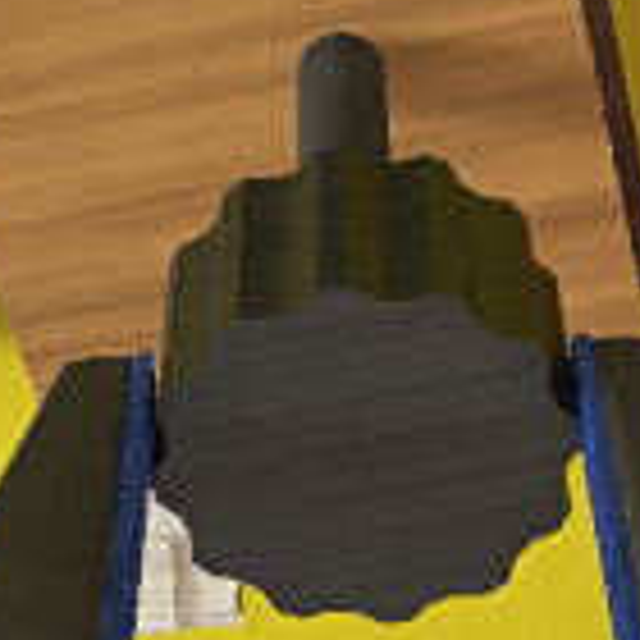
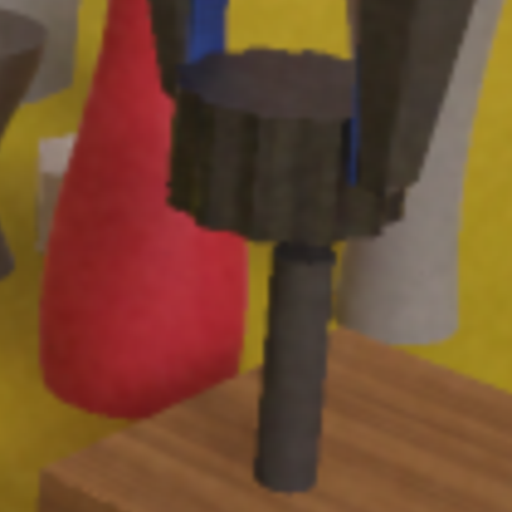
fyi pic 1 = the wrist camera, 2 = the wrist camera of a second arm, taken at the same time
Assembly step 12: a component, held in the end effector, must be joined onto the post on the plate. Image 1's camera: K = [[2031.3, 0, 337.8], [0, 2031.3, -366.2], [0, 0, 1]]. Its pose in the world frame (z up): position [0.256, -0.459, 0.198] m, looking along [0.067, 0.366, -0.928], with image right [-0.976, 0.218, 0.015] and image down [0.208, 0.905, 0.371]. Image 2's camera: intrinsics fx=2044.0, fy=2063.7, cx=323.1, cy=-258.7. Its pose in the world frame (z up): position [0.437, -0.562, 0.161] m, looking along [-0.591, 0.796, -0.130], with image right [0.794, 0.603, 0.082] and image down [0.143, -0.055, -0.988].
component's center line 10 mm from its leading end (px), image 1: (364, 399)
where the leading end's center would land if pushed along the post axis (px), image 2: (280, 254)
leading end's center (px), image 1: (360, 312)
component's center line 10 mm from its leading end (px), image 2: (290, 129)
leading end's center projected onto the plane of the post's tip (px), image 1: (358, 252)
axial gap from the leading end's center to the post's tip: 7.6 mm
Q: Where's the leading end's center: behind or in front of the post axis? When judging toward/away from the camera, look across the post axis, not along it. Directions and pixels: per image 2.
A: in front
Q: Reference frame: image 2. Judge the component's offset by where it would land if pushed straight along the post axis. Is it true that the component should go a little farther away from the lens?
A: Yes
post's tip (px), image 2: (303, 251)
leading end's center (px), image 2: (284, 200)
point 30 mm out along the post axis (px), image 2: (321, 38)
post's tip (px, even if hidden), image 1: (347, 284)
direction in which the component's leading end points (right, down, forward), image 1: [-0.02, -0.37, 0.93]
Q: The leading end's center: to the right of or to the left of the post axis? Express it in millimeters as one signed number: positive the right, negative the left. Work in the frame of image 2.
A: -3.2
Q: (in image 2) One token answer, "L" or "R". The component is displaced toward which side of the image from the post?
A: L
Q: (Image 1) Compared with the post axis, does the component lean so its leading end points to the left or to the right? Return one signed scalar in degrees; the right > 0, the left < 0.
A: 0
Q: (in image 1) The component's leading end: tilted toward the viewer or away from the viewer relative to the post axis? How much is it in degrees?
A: 0 degrees
